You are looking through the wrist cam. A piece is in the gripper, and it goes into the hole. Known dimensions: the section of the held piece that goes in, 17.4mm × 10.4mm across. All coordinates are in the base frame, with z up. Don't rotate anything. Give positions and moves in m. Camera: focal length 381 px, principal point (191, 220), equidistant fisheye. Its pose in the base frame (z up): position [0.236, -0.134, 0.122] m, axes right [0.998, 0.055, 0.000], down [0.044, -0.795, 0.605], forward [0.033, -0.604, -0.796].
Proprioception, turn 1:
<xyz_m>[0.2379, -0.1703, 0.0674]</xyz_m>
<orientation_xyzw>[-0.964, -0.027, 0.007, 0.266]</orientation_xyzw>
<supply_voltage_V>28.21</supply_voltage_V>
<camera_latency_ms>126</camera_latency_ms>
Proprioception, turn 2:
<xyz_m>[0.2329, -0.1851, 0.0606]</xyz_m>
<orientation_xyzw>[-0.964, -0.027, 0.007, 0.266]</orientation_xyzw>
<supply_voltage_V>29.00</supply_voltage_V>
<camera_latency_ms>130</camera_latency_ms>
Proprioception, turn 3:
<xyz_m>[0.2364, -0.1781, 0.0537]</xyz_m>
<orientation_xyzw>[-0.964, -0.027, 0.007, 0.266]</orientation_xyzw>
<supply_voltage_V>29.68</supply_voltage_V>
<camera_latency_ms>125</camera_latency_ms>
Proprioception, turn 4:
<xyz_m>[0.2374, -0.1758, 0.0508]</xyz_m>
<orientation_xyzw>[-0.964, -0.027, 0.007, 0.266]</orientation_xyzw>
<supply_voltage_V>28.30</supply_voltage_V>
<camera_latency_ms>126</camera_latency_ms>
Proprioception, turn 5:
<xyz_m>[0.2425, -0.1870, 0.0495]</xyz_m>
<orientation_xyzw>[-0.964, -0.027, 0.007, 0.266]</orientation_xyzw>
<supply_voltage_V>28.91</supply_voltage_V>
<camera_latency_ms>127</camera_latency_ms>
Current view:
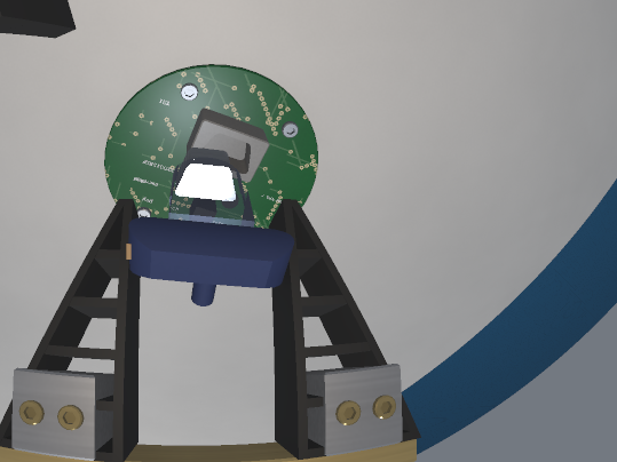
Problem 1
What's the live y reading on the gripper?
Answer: -0.1870 m
